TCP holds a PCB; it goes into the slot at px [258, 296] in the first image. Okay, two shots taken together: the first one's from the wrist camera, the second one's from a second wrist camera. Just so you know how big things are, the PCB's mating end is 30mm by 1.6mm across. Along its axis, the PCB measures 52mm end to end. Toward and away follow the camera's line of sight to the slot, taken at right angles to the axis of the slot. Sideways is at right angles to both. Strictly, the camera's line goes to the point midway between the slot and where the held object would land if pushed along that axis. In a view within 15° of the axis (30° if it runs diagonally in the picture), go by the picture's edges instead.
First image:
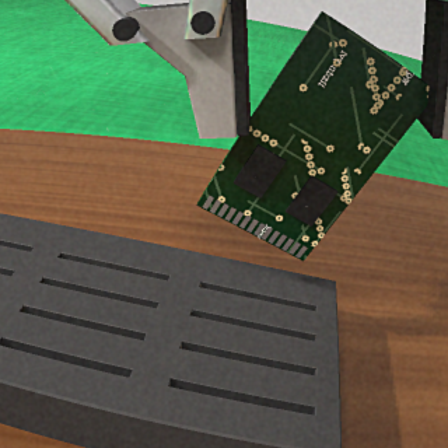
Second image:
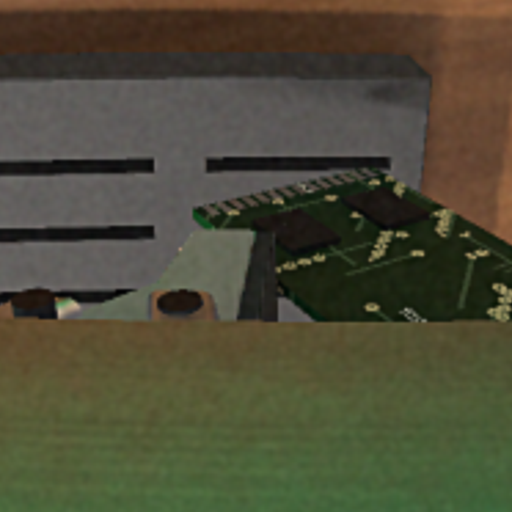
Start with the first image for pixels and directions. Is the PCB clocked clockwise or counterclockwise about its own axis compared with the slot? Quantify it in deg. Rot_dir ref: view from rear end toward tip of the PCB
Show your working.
Across its tip, its midline runs from [196, 204] to [303, 260]
Matched to the slot, that would run from [197, 202] to [303, 262]
So it's rolled about 4° counterclockwise
Answer: Counterclockwise, 4°
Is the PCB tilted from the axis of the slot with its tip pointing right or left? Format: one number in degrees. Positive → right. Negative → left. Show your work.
Tip at [251, 232]
50 mm back along its center line: [375, 60]
If it were straight, that would be at [296, 26]
The difference has a component of 85.7 px right
At about 4.91 px/mm, that's 85.7 / 4.91 = 17.5 mm
Its rear end leans asin(17.5 / 50) = 20° that way, so its tip points left
Answer: -20
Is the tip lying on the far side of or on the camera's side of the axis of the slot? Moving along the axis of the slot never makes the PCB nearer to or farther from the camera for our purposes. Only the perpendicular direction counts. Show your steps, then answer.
The first image: tip at [251, 232], slot at [258, 296]
The second image: tip at [285, 190], slot at [300, 163]
Let g be the gap along the axis, d the offset away from the first image's camera, and s the offset to the right in the first image
s ≈ -5.2 mm
In the first image it looks 14.5 mm out along the axis: 0.8 g + 0.6 d + 0.01 s = 14.5
In the second image it looks 2.6 mm out along the axis: 0.38 g - 0.82 d + 0.43 s = 2.6
Solving: g = 16.8 mm, d = 1.9 mm
Answer: Far side
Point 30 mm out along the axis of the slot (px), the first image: [283, 192]
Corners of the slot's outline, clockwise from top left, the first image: [201, 281], [316, 305], [316, 311], [199, 286]
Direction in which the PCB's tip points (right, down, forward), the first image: [-0.52, 0.67, 0.53]
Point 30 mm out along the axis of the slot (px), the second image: [337, 239]
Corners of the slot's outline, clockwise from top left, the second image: [206, 158], [392, 156], [391, 169], [206, 171]
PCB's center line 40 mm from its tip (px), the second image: [454, 304]
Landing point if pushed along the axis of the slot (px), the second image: [269, 152]
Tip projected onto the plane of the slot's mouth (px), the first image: [240, 287]
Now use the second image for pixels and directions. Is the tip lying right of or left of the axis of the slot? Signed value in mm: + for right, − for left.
-3.8
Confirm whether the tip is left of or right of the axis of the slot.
Left
